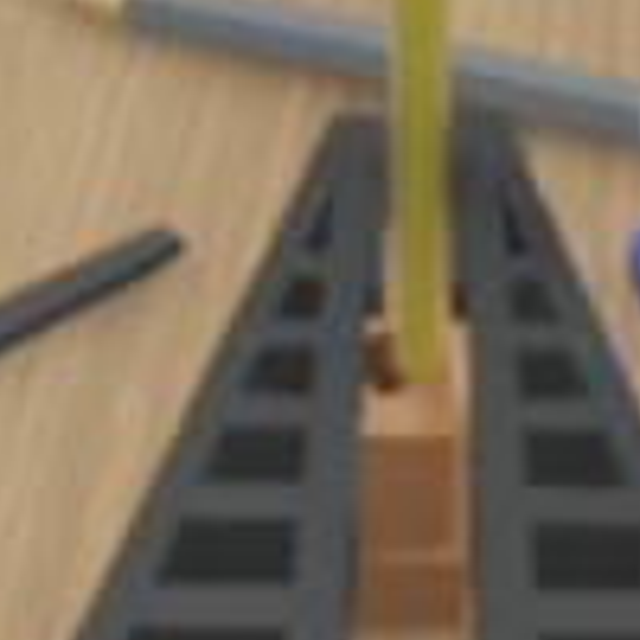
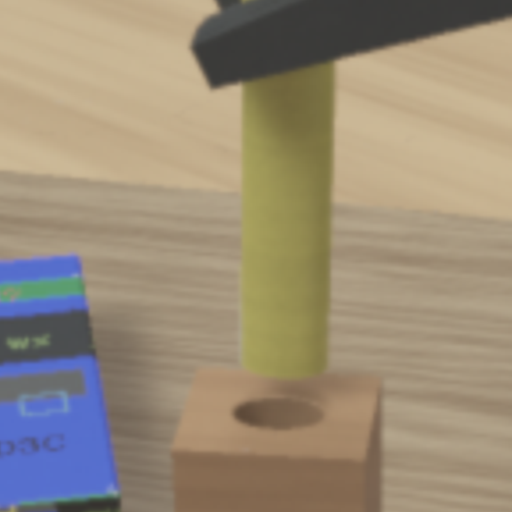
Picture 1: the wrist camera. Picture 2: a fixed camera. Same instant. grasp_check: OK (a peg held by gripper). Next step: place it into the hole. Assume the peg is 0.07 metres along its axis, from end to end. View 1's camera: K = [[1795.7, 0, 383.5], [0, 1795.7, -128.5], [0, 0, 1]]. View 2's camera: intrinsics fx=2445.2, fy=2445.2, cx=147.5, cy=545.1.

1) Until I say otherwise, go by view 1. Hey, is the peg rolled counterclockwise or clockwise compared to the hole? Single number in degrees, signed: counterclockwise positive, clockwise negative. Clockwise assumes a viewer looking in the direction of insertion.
0

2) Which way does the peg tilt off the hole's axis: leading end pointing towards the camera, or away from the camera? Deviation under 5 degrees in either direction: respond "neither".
neither

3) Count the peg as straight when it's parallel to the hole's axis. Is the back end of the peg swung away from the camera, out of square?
No

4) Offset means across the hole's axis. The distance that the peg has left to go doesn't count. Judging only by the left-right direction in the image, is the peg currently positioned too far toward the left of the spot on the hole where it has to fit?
No

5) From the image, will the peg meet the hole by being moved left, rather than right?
Yes

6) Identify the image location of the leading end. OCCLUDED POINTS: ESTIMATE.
(415, 348)

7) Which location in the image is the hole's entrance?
(388, 361)

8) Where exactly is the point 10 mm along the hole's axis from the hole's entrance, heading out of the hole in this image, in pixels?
(387, 314)

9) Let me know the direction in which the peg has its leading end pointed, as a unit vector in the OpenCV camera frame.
[0.01, 0.68, 0.74]

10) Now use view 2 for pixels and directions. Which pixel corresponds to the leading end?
(284, 363)

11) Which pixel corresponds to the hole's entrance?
(278, 412)

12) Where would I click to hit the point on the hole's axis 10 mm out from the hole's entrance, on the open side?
(275, 316)

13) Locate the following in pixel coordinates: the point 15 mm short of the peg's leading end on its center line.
(286, 215)

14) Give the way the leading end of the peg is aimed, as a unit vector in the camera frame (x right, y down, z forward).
[0.02, 0.82, 0.57]

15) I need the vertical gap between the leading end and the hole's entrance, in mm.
3.4

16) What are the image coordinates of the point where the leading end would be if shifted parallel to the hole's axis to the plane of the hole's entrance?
(285, 395)

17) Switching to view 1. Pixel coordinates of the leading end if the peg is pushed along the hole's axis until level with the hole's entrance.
(415, 363)

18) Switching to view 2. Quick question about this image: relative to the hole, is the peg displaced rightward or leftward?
It's displaced rightward.
